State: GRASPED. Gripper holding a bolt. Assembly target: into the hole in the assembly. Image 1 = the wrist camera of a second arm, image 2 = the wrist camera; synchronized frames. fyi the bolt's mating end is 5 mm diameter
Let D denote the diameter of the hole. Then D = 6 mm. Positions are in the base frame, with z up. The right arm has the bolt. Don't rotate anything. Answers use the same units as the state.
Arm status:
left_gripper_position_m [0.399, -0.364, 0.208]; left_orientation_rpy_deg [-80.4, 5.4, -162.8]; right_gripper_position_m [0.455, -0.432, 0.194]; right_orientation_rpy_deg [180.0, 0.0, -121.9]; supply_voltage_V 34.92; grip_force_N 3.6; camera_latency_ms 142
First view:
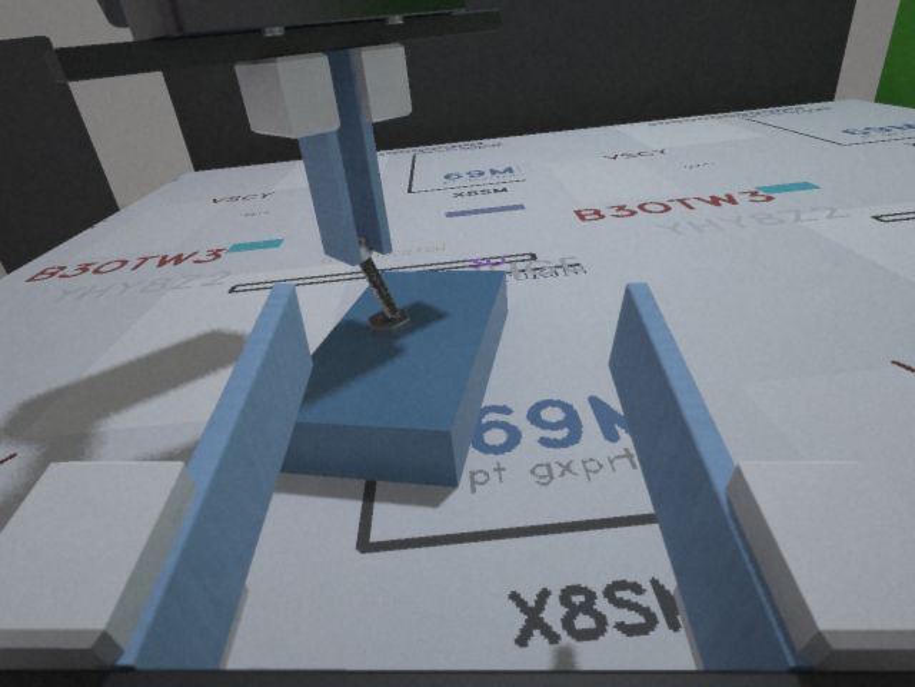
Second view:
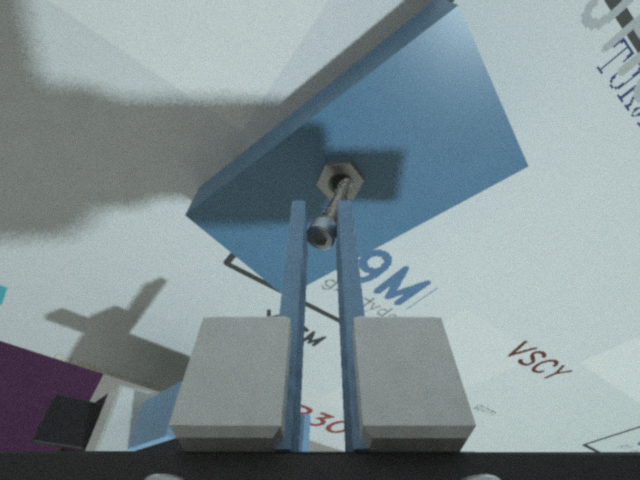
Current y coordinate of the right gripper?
-0.432 m
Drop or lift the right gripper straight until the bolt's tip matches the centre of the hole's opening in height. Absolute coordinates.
[0.455, -0.432, 0.193]
